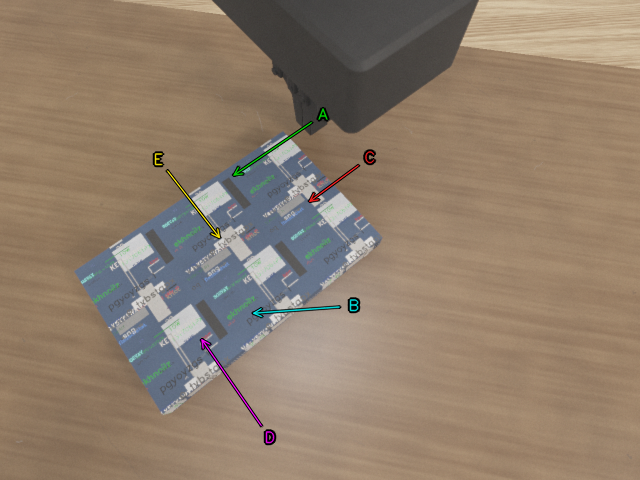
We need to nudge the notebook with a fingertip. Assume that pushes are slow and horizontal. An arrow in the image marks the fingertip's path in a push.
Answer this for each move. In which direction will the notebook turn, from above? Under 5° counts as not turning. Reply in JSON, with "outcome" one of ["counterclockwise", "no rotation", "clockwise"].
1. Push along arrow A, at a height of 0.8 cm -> {"outcome": "counterclockwise"}
